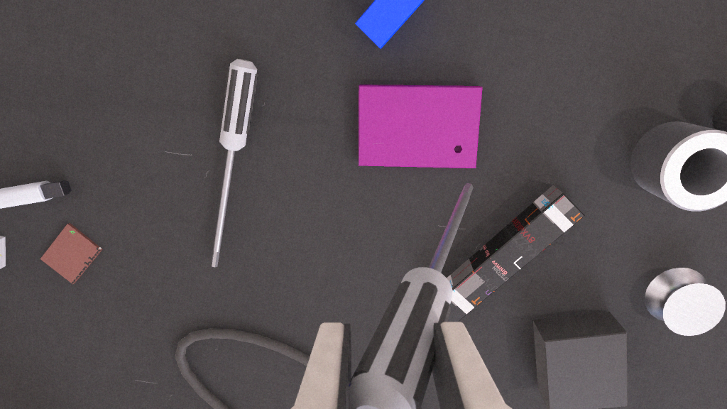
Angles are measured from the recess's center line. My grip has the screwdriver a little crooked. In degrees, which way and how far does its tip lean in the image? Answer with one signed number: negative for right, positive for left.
-16°

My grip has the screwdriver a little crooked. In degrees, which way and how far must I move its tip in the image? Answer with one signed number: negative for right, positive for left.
16°

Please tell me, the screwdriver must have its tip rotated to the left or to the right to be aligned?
To the left.

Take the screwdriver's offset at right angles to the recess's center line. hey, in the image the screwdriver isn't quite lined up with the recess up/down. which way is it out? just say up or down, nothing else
down

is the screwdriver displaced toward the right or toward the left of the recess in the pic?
toward the left

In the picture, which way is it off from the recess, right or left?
left

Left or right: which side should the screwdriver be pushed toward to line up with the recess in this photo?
right

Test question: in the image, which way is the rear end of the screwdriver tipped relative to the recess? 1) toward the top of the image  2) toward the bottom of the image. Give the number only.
2

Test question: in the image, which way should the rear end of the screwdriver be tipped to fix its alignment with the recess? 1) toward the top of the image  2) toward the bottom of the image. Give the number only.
1
